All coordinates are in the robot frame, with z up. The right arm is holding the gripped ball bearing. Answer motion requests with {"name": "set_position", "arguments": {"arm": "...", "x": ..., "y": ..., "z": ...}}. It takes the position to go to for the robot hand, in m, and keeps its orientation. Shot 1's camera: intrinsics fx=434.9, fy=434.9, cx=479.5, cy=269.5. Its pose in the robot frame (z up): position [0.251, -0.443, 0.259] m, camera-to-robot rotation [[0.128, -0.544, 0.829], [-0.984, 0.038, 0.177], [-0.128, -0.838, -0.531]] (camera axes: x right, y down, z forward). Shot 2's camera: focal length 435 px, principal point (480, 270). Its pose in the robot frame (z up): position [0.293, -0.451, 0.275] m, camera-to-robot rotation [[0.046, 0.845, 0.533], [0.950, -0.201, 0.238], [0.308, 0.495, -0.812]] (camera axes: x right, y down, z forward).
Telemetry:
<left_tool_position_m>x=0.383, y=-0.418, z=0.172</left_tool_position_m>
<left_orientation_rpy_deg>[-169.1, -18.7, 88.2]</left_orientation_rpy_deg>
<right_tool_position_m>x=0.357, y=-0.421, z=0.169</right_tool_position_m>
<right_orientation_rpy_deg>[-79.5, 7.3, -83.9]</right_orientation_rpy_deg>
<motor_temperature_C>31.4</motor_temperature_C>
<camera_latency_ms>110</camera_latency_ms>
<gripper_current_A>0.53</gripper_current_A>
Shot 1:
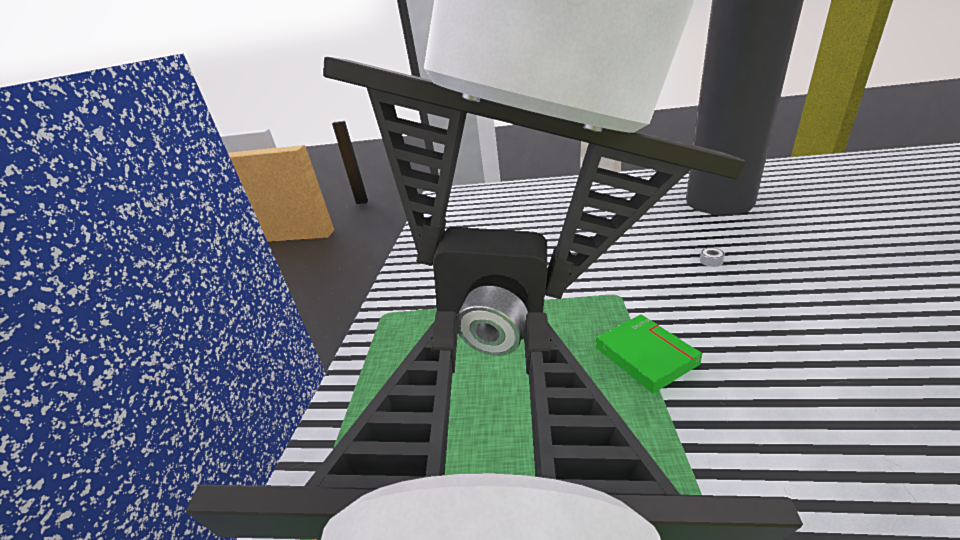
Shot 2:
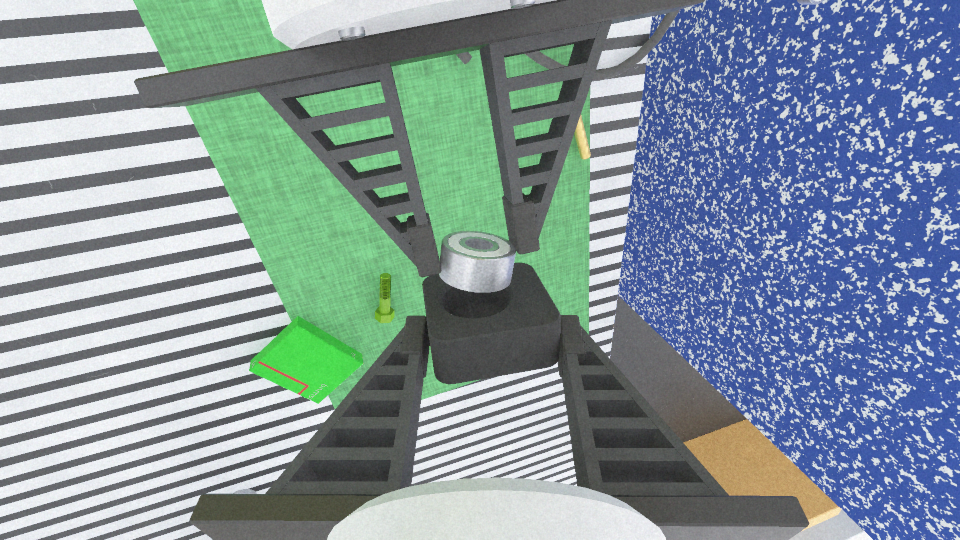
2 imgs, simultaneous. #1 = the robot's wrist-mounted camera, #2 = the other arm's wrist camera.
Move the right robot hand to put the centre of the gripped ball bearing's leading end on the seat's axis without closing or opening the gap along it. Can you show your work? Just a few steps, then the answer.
Now at x=0.357, y=-0.421, z=0.169
Move by x=0.000, y=0.001, z=-0.004
x: 0.357 + 0.000 = 0.357
y: -0.421 + 0.001 = -0.420
z: 0.169 - 0.004 = 0.165
Final answer: {"name": "set_position", "arguments": {"arm": "right", "x": 0.357, "y": -0.420, "z": 0.165}}
